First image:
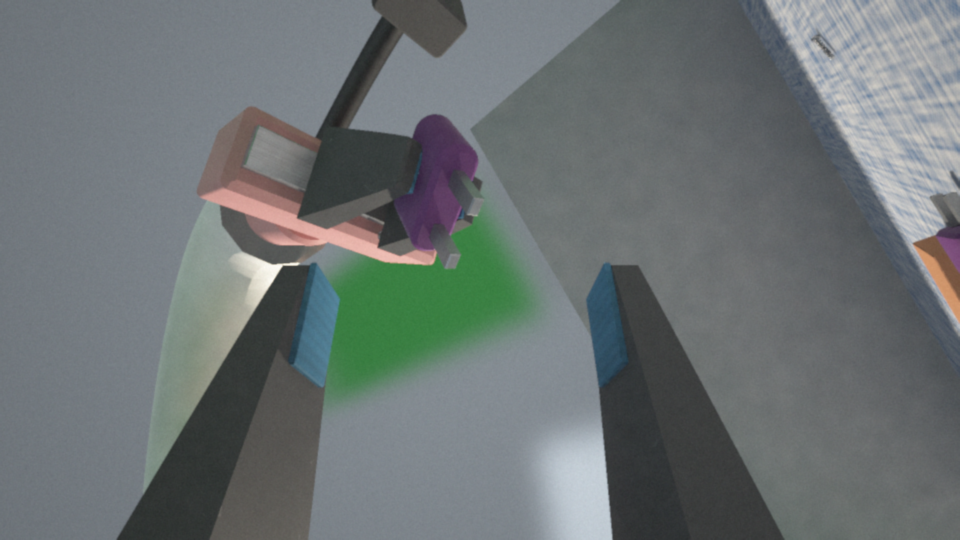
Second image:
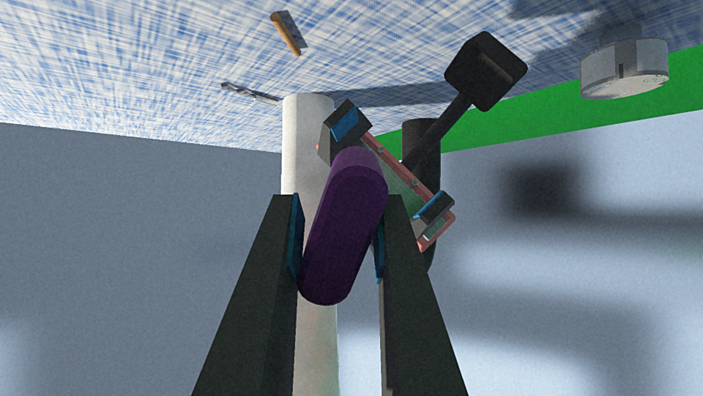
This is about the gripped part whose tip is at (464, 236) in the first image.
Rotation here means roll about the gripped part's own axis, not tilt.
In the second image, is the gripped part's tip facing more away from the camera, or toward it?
away
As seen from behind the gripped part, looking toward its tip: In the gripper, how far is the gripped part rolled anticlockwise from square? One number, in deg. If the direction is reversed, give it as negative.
-19
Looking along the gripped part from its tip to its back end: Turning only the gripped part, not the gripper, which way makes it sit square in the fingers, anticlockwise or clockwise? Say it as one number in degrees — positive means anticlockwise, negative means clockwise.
-19
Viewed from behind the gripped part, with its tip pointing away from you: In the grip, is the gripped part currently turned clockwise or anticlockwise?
clockwise
